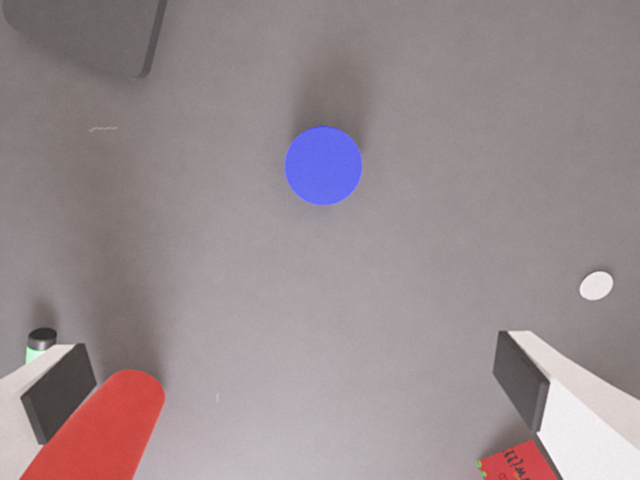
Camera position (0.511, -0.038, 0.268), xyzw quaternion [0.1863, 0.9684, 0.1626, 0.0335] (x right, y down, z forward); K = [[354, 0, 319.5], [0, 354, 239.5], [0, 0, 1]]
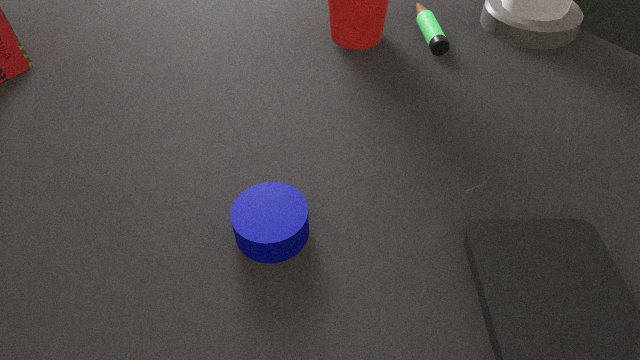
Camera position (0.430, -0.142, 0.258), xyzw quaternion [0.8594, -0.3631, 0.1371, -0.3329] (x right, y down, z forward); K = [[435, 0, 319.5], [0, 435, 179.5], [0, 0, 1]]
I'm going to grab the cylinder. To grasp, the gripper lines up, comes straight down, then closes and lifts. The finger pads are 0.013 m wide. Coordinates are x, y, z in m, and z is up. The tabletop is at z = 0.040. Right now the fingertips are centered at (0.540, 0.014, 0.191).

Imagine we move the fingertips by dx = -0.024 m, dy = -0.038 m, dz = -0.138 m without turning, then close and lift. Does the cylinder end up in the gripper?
Yes.

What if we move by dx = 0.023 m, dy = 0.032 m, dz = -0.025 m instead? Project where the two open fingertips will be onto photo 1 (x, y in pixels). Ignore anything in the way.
(129, 404) and (418, 397)

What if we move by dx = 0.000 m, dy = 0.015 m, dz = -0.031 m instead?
(169, 339) and (463, 330)

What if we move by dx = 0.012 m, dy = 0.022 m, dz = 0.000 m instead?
(98, 435) and (468, 425)

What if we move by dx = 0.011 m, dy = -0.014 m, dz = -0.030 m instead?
(94, 283) and (409, 272)
